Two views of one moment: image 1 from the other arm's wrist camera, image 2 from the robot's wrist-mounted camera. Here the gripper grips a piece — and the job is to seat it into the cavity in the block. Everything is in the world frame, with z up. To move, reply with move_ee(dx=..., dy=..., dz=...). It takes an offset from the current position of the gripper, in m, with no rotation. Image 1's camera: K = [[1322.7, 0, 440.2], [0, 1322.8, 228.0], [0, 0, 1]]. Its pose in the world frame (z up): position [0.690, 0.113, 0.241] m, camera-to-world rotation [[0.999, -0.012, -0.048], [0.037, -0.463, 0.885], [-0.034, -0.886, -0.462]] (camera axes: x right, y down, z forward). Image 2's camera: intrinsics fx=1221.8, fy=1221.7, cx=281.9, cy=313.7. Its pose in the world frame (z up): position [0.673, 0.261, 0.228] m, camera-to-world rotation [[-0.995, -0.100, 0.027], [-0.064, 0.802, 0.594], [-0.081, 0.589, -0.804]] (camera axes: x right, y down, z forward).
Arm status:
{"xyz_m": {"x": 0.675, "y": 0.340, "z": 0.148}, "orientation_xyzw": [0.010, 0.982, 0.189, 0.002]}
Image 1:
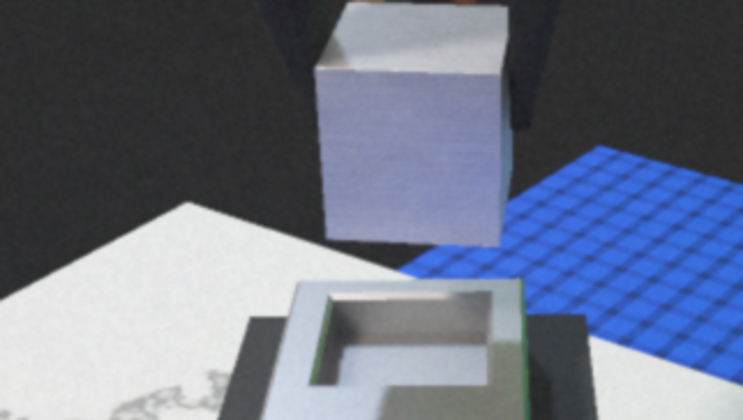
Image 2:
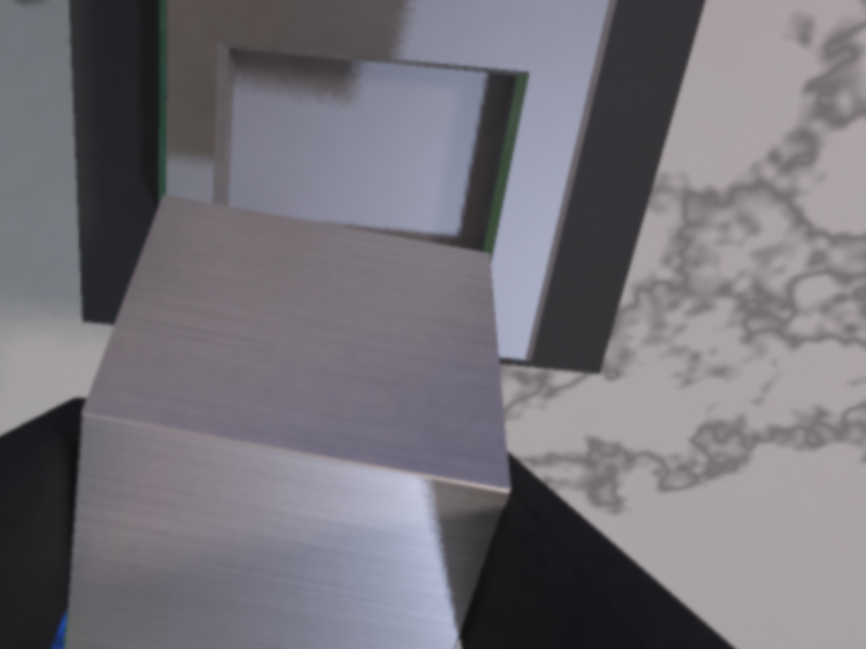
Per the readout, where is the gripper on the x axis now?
0.675 m

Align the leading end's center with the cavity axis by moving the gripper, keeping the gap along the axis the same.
move_ee(dx=-0.005, dy=-0.003, dz=0.000)

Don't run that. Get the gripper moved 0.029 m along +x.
move_ee(dx=0.029, dy=0.000, dz=0.000)
